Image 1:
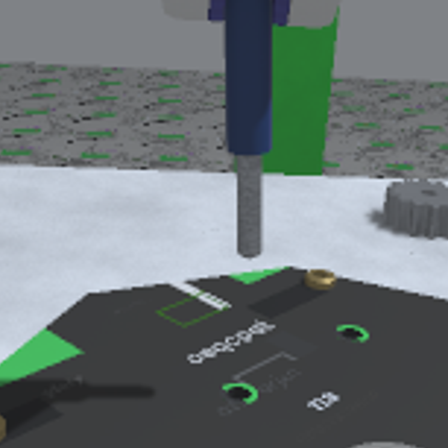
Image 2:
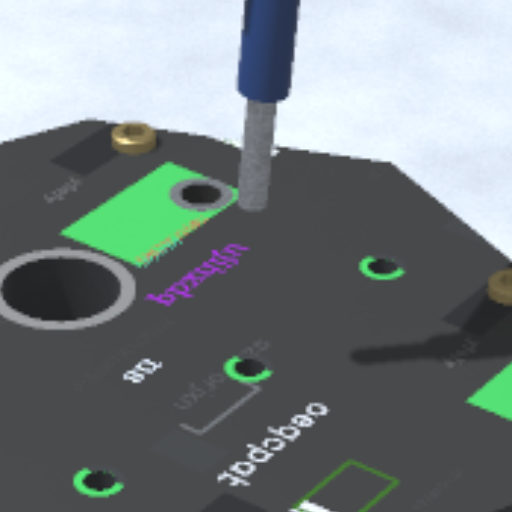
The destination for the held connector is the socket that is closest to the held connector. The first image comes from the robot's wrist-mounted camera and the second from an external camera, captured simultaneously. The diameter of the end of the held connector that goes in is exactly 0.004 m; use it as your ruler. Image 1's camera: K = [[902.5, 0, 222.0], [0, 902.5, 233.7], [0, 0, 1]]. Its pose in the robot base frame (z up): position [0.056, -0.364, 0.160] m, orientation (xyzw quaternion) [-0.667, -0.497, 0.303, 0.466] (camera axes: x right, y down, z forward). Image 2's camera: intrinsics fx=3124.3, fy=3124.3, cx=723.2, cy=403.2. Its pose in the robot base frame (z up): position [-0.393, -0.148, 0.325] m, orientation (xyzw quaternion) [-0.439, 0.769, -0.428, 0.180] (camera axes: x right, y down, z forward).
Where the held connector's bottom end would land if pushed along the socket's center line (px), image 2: (248, 367)
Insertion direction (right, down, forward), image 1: [-0.06, 0.92, 0.38]
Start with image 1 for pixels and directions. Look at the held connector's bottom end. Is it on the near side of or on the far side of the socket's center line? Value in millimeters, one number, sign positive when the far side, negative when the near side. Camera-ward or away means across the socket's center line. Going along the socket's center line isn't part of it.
-0.1
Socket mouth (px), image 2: (249, 368)
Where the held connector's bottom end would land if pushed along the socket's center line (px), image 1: (238, 393)
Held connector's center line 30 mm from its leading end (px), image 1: (248, 71)
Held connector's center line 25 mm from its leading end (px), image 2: (268, 42)
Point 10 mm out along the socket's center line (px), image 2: (250, 308)
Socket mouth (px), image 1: (238, 393)
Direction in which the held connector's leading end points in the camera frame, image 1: [0.02, 0.92, 0.39]
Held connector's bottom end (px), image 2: (251, 206)
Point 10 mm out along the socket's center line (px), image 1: (242, 343)
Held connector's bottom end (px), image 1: (249, 254)
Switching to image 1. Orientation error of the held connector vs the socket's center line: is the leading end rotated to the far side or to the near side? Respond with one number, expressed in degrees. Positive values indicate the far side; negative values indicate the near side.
1
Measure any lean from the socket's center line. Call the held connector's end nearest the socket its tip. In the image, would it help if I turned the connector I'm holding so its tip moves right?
No
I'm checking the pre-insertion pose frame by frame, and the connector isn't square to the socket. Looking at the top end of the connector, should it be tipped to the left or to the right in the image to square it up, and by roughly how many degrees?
To the right, about 4°
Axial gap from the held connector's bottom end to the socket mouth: 26.4 mm
